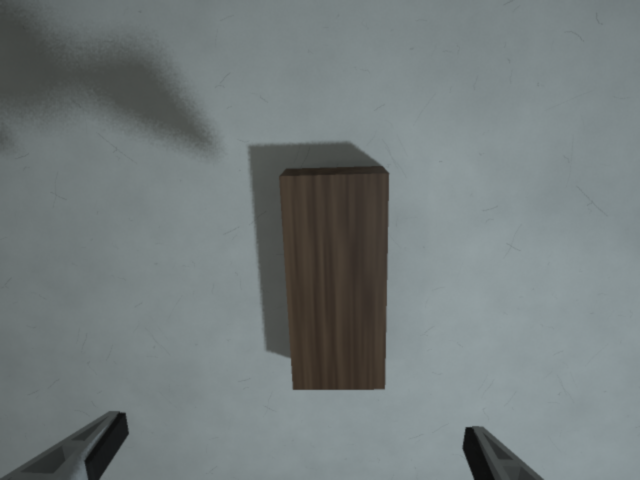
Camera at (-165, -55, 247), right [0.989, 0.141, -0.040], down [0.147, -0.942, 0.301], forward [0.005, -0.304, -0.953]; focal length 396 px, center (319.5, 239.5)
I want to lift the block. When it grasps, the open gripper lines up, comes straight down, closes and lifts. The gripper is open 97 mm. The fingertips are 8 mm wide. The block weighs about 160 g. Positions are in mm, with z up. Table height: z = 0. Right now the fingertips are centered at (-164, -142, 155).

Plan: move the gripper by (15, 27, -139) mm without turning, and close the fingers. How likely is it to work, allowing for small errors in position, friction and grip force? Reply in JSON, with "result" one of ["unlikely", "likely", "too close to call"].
{"result": "likely"}

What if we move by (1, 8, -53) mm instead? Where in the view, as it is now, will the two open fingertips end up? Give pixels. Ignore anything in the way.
(194, 312) and (431, 320)

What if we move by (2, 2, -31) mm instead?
(176, 356) and (443, 366)

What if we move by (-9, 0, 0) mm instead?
(97, 417) and (431, 432)
